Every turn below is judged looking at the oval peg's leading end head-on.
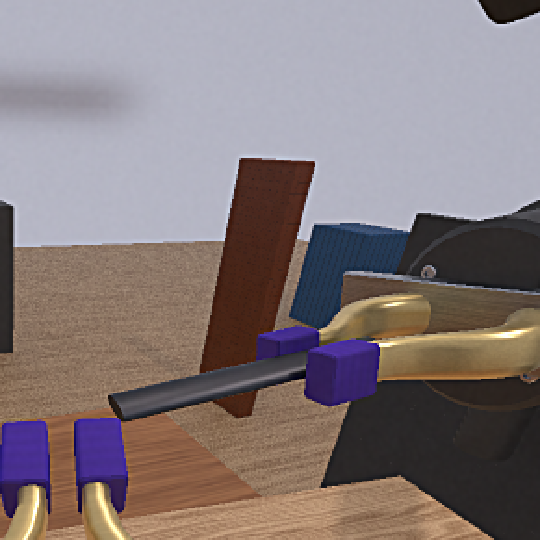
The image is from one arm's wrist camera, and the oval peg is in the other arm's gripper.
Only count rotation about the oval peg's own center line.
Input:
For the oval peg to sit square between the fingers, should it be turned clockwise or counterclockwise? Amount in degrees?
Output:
19° counterclockwise
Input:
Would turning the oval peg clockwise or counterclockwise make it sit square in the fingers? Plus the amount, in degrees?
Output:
19° counterclockwise
